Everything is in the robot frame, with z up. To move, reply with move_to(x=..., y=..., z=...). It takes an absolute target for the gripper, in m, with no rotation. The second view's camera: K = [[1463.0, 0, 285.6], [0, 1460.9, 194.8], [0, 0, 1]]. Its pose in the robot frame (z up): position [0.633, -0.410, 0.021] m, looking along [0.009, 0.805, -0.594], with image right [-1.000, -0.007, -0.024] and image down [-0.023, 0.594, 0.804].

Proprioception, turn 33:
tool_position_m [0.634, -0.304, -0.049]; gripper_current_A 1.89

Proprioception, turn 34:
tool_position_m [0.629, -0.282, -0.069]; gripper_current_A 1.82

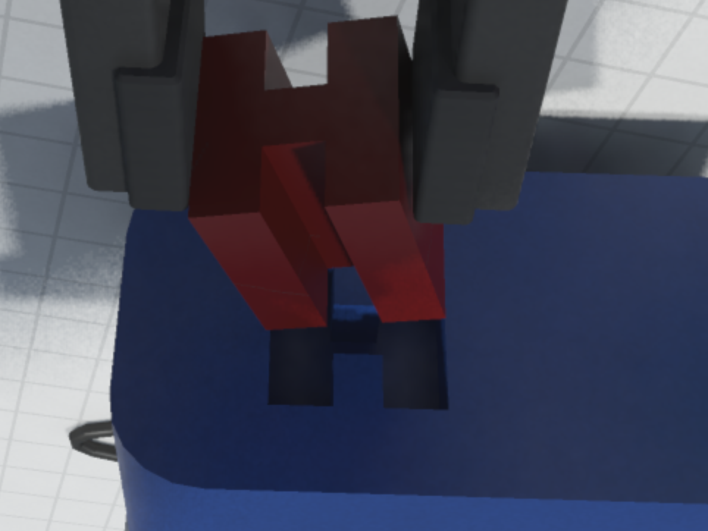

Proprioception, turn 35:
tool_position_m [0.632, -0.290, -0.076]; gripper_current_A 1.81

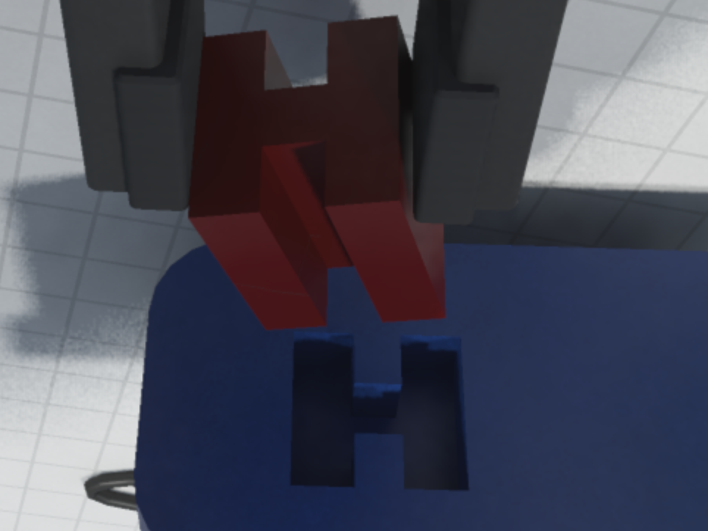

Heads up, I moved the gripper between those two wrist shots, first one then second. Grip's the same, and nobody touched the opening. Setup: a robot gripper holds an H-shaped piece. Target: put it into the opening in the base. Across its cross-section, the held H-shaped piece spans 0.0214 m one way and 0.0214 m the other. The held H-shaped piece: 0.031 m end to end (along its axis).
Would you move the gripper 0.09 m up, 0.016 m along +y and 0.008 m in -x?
move_to(x=0.624, y=-0.274, z=0.014)
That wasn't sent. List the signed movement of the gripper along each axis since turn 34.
[0.003, -0.008, -0.007]
